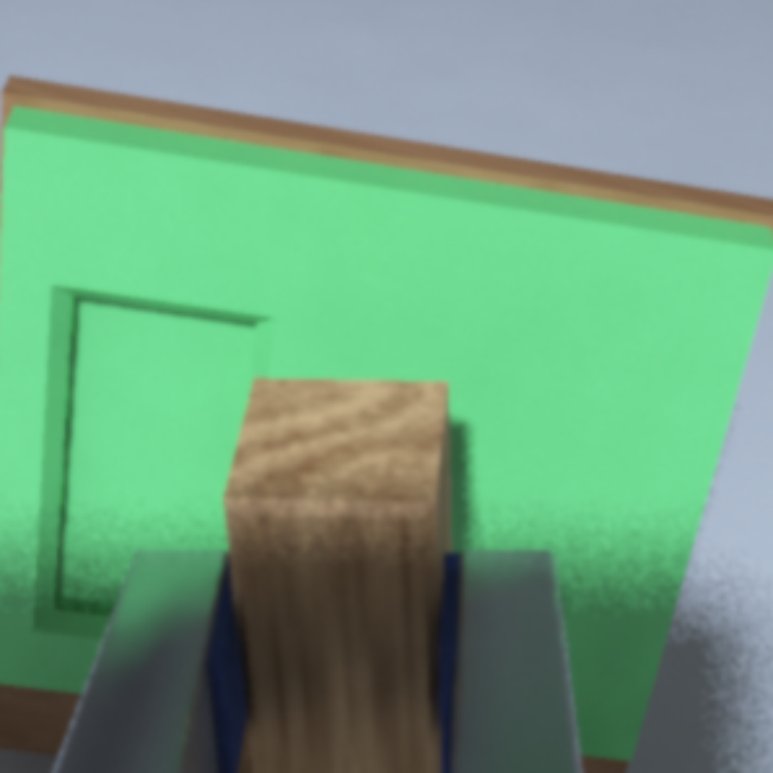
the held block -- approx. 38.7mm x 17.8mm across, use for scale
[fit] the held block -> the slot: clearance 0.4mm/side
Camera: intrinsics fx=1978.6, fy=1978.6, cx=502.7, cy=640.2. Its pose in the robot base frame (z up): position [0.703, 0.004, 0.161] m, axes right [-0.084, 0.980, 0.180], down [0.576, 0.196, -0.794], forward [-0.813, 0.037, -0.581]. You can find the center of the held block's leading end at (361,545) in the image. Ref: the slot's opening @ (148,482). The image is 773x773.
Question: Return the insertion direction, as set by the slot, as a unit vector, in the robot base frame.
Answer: [-0.99, -0.12, 0.00]

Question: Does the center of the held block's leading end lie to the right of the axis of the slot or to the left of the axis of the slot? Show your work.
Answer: Leading end at (361,545), slot at (148,482)
Gap along the axis ≈ 19.5 mm
Pushed straight in, it lands at (366,442)
Its miss has a component of 211.3 px right
Scale that way ≈ 9.5 px/mm
Offset = 211.3 / 9.5 = 22.2 mm
Answer: right

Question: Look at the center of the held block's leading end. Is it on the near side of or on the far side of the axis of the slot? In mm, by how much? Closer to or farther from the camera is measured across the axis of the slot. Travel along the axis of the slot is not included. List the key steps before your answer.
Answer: Leading end at (361,545), slot at (148,482)
Gap along the axis ≈ 19.5 mm
Pushed straight in, it lands at (366,442)
Its miss has a component of 71.2 px to the near side
Scale that way ≈ 8.03 px/mm
Offset = 71.2 / 8.03 = 8.9 mm
Answer: near side, 8.9 mm

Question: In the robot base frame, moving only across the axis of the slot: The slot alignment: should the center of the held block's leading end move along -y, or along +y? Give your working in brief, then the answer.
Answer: Move right ≈ -22.2 mm, along [-0.12, 0.99, -0.01]
Move to the far side ≈ 8.9 mm, along [0.00, -0.01, -1.00]
y: -22.2 × 0.99 + 8.9 × -0.01 = -22.1 mm
Answer: -y

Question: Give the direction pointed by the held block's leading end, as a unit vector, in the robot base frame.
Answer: [-1.00, -0.06, 0.05]

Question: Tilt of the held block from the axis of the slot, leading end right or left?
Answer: right

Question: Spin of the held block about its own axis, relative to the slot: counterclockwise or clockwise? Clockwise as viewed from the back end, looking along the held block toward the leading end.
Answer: counterclockwise

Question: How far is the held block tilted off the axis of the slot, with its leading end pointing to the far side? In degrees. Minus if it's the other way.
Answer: -3

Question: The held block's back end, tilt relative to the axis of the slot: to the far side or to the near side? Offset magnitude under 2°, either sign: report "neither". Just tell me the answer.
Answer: far side

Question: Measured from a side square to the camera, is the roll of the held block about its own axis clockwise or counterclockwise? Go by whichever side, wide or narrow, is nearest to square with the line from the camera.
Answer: counterclockwise
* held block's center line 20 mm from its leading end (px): (341,676)
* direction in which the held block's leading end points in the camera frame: [0.04, -0.63, 0.78]
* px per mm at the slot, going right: 9.5
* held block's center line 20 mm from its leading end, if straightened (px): (355,669)
